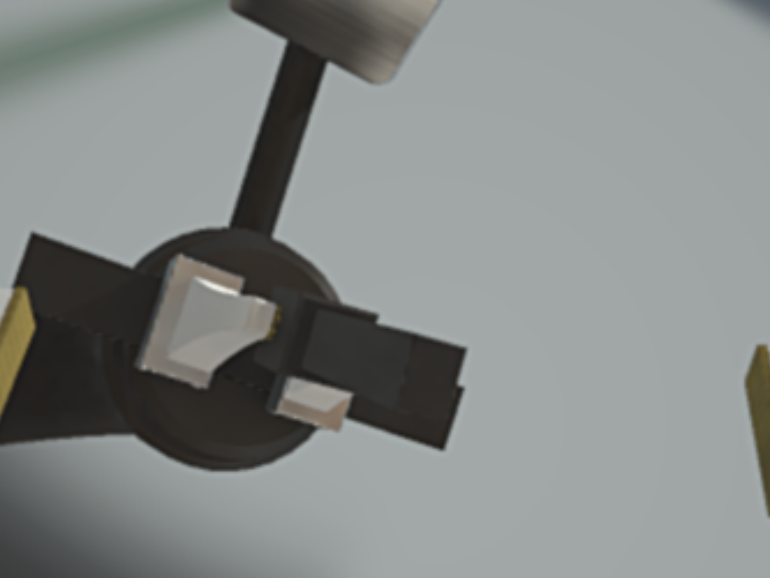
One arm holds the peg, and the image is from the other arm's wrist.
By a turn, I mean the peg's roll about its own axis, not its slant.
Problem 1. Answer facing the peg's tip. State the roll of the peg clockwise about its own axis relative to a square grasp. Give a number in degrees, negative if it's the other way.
-4

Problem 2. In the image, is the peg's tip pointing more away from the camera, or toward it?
Toward

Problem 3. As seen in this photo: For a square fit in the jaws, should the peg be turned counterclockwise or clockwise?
Clockwise

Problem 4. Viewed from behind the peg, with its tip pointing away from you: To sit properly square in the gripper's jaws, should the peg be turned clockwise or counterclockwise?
Counterclockwise
